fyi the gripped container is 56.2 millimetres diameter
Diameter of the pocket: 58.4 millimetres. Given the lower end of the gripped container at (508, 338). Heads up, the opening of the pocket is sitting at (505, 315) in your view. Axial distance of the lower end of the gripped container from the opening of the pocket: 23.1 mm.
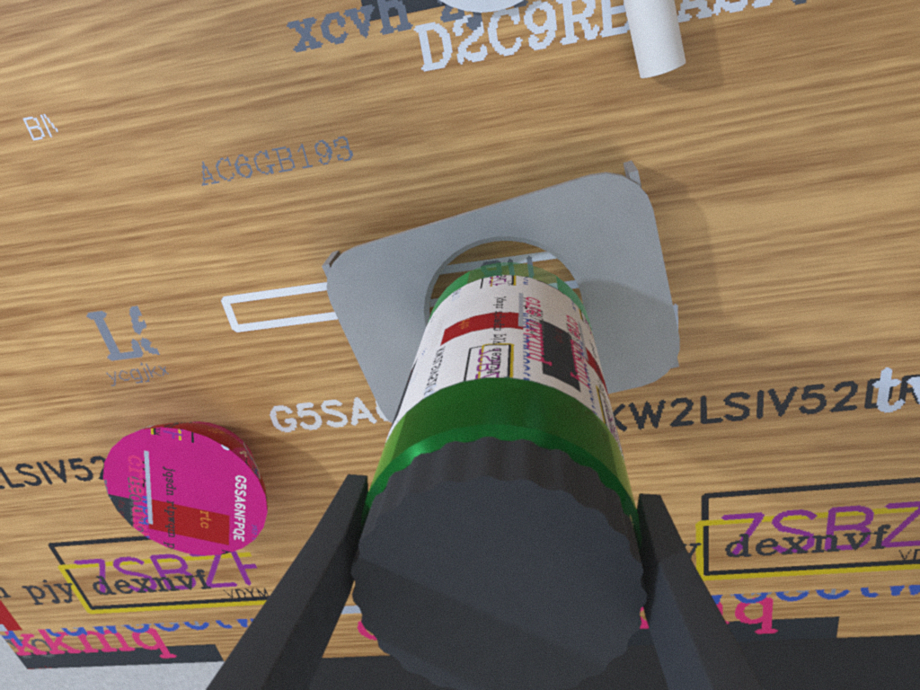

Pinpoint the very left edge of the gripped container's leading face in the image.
(433, 334)
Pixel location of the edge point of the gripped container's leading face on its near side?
(512, 266)
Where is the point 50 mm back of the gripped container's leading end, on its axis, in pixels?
(504, 412)
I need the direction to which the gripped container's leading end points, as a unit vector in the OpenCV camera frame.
[0.09, -0.41, 0.91]
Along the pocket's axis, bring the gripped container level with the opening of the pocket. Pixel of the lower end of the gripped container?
(509, 310)
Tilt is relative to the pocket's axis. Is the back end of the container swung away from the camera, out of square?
No
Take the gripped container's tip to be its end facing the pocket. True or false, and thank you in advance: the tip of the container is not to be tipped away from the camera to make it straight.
True
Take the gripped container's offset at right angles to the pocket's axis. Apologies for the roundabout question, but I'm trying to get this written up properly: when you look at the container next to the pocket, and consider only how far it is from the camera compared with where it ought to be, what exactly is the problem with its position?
It's too close to the camera
